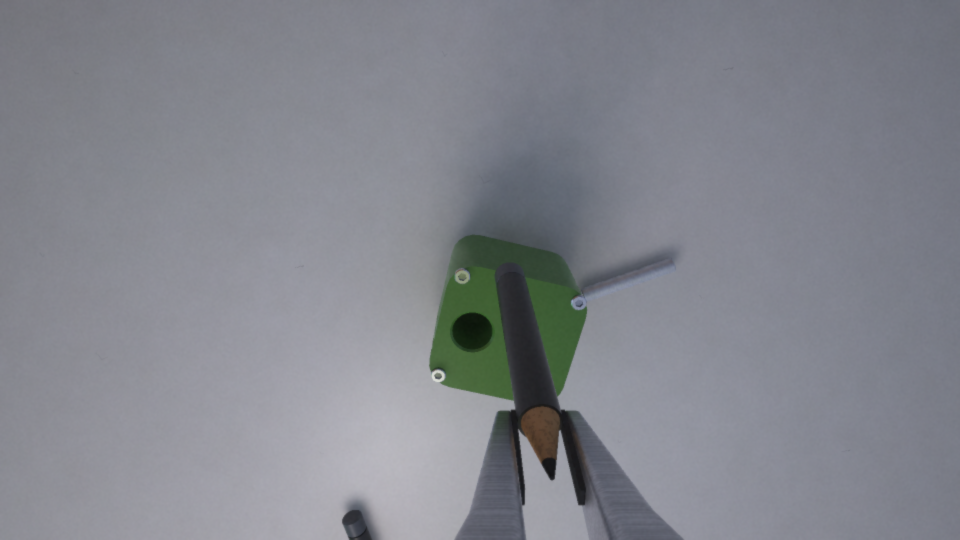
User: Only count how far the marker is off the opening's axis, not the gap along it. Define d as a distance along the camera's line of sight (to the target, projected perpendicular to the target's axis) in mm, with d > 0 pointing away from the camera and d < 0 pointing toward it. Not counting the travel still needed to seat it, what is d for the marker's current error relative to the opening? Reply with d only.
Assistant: -28.1
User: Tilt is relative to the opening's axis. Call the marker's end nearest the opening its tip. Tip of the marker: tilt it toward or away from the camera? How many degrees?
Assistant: Away, 7°
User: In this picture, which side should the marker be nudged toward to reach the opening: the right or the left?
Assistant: It should be nudged toward the left.
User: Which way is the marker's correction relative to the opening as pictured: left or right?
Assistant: Left
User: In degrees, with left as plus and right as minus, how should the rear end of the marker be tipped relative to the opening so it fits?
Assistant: +2°
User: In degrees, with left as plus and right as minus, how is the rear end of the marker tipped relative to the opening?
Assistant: -2°
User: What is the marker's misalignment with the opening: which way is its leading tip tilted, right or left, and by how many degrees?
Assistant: Left, 2 degrees
